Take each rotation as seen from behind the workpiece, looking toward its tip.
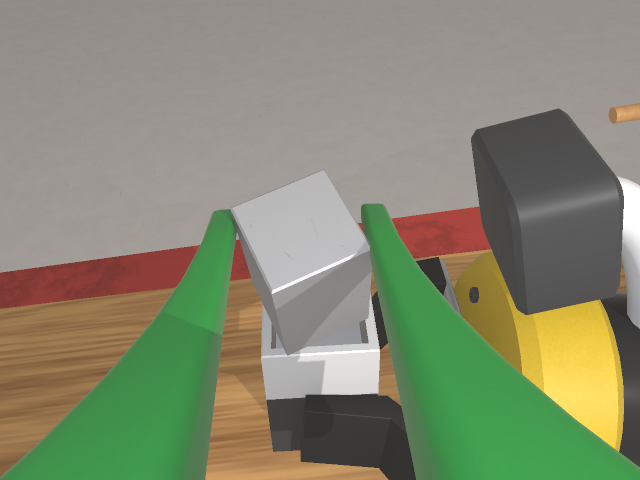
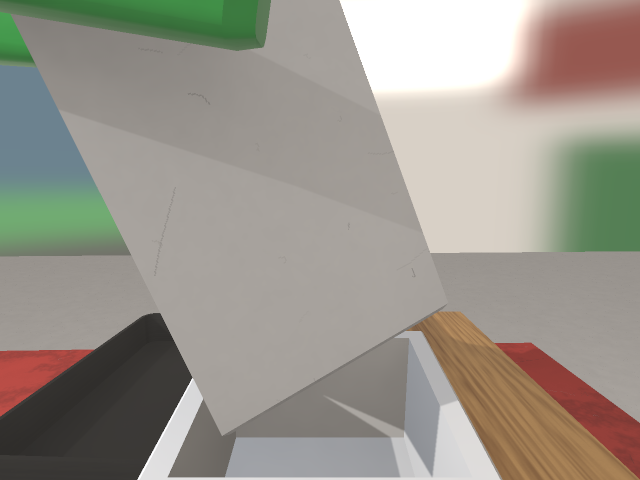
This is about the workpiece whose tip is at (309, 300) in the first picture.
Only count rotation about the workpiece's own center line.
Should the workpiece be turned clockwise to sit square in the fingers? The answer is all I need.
yes
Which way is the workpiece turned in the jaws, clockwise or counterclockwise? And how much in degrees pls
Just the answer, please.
counterclockwise, 22.6°
